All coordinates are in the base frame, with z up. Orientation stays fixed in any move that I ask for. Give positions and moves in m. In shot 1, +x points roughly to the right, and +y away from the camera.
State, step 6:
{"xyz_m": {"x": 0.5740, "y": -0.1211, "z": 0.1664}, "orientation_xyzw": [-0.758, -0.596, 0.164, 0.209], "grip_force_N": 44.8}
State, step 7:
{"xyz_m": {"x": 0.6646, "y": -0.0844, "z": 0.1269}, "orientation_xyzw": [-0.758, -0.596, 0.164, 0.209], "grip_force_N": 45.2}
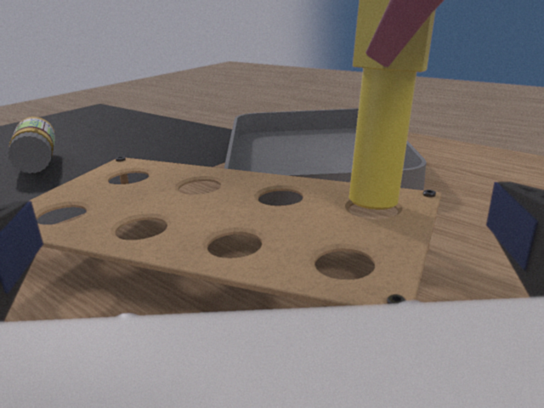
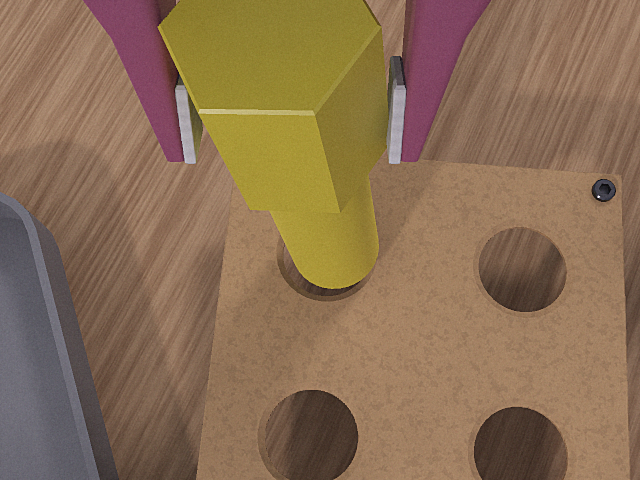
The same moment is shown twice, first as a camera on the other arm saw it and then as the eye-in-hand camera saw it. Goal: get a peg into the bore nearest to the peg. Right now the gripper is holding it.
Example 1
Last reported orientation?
[-0.758, -0.596, 0.164, 0.209]
